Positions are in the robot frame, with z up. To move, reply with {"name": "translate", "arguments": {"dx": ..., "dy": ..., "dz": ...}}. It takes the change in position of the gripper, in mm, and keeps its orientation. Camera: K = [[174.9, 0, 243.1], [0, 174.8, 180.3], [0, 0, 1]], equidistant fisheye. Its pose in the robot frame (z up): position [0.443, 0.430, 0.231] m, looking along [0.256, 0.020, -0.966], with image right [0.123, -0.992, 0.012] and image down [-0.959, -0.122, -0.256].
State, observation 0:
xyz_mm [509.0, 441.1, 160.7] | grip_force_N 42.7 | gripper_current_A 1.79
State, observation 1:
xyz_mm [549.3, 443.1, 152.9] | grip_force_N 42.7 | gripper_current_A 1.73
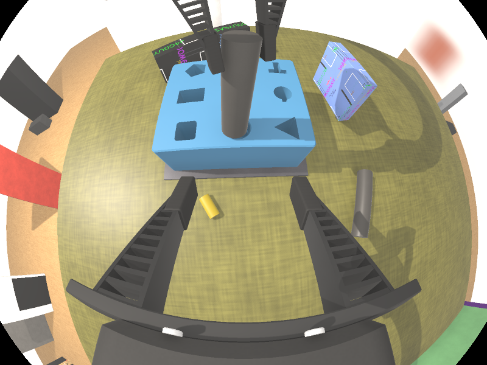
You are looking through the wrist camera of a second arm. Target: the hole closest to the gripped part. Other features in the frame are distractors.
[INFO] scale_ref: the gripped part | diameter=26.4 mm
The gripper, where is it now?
[549.3, 443.1, 152.9]

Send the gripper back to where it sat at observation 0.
{"name": "translate", "arguments": {"dx": -40.3, "dy": -2.0, "dz": 7.8}}
